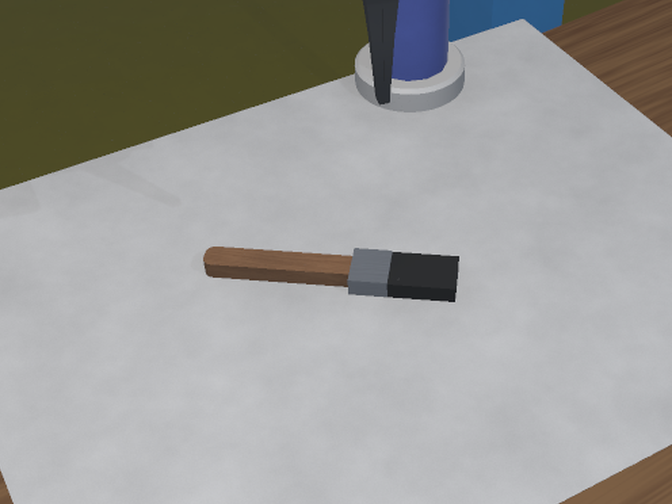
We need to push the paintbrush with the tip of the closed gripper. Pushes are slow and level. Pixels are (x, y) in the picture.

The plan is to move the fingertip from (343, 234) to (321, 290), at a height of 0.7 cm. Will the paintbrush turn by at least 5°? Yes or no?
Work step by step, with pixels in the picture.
In the picture, it goes mostly down.
The center of mass is at (345, 270).
The push's line passes left of the center of mass.
Pushing down, left of the center of mass, turns it counterclockwise.
Answer: Yes
